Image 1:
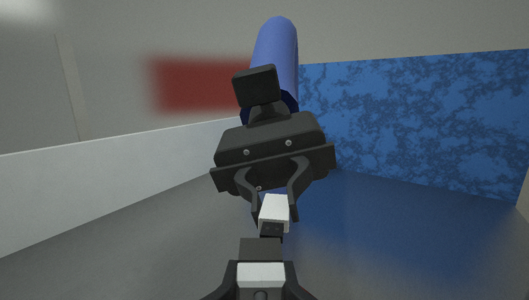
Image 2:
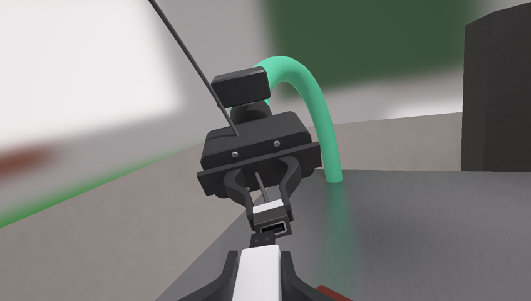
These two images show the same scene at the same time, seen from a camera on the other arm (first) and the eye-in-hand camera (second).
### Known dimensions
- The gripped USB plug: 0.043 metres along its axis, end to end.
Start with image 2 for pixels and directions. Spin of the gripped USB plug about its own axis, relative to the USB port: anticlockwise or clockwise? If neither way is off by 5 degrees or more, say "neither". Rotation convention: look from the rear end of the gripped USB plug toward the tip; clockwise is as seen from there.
neither
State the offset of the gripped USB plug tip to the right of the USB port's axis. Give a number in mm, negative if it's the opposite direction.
-5.7
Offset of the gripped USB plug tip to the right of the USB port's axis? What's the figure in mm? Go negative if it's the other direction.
-5.7
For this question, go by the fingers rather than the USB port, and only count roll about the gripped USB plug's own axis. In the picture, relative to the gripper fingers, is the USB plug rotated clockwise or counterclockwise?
It's rotated counterclockwise.
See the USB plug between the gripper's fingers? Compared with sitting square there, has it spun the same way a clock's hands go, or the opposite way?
It has spun the opposite way to a clock's hands, by 14°.
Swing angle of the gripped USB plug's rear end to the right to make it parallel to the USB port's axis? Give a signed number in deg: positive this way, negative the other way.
9
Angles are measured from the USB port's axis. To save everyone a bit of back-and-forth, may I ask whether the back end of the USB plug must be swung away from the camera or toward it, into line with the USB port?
Toward
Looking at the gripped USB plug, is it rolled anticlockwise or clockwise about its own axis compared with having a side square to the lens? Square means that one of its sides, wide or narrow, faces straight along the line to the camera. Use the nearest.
Anticlockwise
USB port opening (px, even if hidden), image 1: (259,246)
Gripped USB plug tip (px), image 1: (271,239)
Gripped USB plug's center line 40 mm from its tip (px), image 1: (277,201)
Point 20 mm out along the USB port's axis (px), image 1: (259,219)
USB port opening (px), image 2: (273,229)
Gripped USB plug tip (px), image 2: (263,235)
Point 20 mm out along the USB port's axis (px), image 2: (278,253)
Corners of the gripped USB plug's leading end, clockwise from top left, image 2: (251,233), (273,230), (275,237), (253,240)
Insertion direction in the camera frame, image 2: [-0.09, -0.15, 0.98]
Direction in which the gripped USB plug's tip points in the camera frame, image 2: [0.05, -0.31, 0.95]
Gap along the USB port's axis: 4.0 mm
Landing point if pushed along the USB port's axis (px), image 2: (262,231)
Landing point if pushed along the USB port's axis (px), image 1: (271,245)
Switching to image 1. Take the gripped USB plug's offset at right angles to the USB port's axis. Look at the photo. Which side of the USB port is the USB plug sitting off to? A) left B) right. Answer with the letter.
B
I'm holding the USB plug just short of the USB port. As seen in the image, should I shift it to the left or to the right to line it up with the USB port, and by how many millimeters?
To the left, 5.7 mm
